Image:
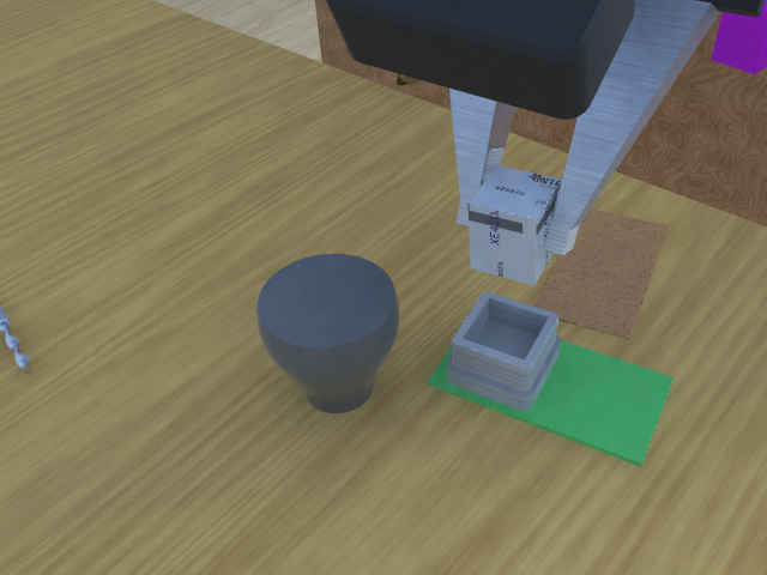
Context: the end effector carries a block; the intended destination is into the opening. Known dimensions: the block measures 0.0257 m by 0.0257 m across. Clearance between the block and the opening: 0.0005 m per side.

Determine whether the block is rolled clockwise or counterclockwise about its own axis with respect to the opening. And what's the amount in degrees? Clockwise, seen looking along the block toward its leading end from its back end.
0°
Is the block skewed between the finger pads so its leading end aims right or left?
Right
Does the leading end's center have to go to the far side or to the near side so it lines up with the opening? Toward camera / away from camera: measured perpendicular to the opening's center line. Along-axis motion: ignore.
Near side
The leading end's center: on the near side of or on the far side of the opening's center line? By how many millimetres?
Far side, 6 mm
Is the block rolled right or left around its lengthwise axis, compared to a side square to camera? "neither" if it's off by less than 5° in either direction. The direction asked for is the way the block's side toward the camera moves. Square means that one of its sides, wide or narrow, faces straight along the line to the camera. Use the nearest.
Left
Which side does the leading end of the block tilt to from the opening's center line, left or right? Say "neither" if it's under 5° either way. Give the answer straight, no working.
neither
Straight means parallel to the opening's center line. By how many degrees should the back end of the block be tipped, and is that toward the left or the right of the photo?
3°, toward the right.
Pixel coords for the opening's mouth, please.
(506, 327)
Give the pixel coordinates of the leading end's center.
(514, 256)
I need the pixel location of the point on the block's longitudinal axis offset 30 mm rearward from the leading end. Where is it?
(515, 193)
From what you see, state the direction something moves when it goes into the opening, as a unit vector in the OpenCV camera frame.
[0.06, 0.74, 0.67]
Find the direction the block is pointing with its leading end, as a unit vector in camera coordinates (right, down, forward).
[0.10, 0.73, 0.67]
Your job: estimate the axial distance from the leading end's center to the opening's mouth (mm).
33 mm
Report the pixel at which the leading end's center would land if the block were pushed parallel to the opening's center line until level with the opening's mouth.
(510, 317)
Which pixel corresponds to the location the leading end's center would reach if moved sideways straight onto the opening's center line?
(510, 266)
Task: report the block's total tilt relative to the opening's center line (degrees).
3°
